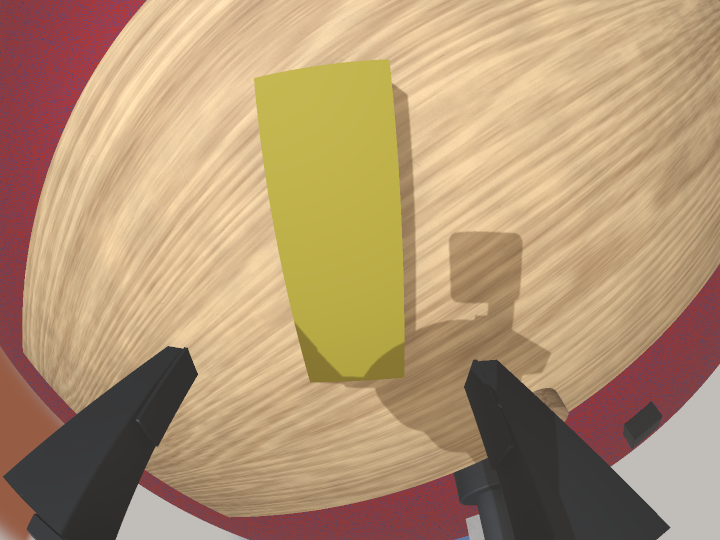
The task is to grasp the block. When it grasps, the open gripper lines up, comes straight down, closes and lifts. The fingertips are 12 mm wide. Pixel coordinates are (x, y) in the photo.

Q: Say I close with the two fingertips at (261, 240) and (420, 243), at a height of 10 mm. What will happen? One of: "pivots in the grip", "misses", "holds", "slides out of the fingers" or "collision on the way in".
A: holds
